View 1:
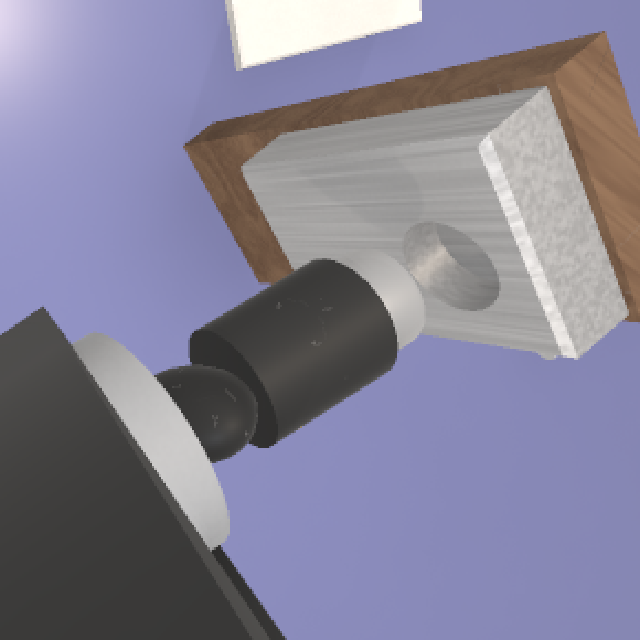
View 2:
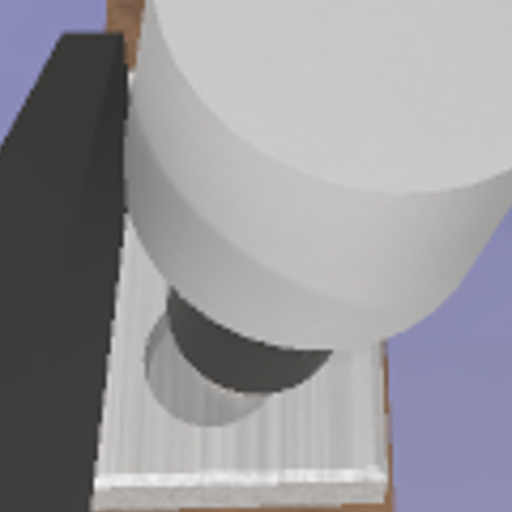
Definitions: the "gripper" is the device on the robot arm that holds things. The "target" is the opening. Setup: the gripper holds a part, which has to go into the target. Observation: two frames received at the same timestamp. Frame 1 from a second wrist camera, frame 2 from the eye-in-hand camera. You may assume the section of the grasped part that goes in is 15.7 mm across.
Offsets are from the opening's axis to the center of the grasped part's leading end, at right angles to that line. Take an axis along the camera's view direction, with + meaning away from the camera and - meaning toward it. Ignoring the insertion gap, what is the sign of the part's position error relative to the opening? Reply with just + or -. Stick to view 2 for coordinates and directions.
-

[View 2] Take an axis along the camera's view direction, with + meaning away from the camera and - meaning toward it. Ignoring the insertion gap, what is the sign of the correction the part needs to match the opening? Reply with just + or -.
+

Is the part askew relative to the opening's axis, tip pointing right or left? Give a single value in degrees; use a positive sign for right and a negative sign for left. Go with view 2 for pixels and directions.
-9
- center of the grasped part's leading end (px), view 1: (383, 295)
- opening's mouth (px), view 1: (448, 267)
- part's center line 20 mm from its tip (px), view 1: (272, 363)
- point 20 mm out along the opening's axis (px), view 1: (350, 349)
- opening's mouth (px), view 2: (212, 356)
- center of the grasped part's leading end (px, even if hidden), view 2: (247, 328)
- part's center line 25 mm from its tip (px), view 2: (282, 237)
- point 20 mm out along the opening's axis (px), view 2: (207, 293)
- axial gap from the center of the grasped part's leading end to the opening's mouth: 12.2 mm
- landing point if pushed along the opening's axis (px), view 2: (248, 365)
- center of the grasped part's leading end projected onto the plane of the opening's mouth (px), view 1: (443, 244)
